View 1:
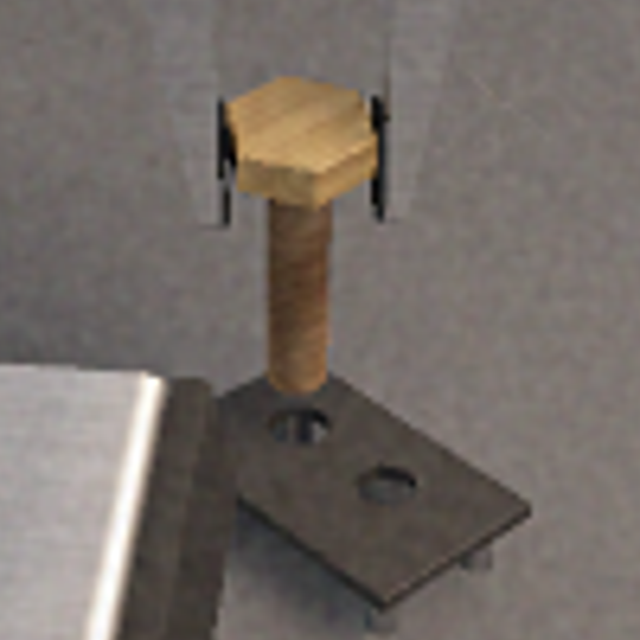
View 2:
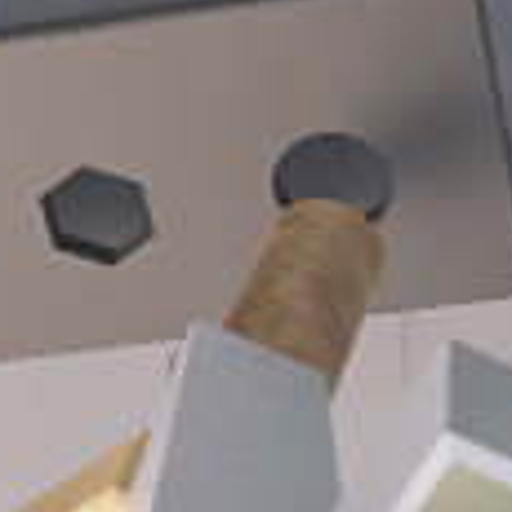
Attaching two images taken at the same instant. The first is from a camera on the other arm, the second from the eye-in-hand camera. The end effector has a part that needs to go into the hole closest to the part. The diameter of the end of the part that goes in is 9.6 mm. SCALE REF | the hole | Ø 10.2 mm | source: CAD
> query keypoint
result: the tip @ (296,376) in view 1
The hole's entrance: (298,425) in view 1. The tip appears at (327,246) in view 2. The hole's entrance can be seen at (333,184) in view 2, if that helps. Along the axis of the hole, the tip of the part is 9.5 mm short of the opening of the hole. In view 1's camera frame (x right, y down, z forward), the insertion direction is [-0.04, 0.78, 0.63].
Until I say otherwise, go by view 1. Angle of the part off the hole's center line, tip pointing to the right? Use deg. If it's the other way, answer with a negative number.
-1
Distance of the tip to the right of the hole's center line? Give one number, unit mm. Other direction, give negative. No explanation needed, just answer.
-0.2
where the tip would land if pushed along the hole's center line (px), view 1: (297,424)
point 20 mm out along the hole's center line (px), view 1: (297,322)
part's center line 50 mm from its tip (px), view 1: (300,121)
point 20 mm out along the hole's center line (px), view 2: (316,323)
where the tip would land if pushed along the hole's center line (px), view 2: (335,184)
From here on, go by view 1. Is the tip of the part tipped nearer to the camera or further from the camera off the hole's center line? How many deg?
further, 9 deg
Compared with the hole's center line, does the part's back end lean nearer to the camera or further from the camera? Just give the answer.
nearer
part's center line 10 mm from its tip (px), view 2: (300,309)
